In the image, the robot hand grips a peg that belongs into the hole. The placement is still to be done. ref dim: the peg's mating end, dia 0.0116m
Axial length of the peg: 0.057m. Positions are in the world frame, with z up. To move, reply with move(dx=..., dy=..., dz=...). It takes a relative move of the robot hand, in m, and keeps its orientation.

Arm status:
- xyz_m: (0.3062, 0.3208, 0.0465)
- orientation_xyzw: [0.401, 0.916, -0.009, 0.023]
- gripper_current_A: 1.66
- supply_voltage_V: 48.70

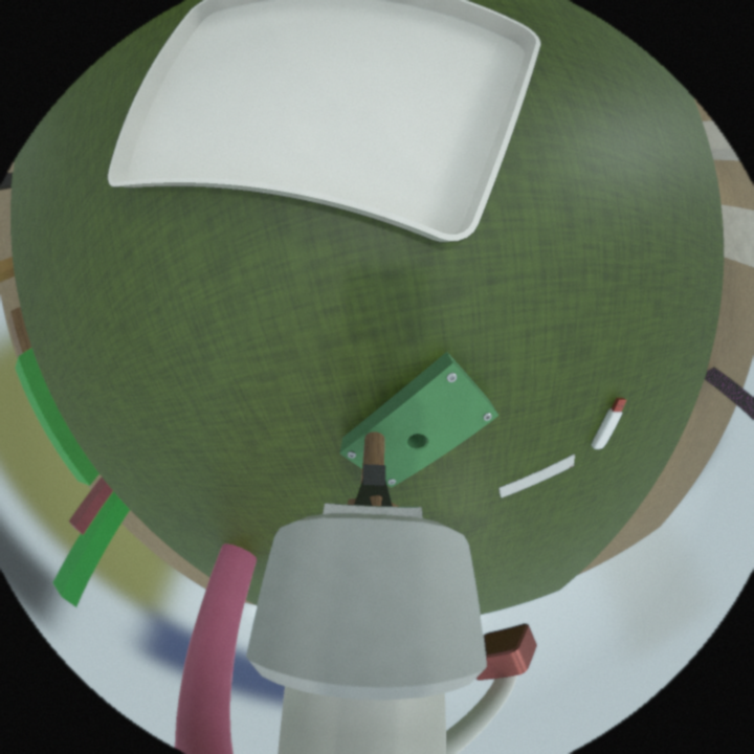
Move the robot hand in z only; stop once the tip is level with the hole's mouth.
move(dx=0.0000, dy=0.0000, dz=-0.0022)
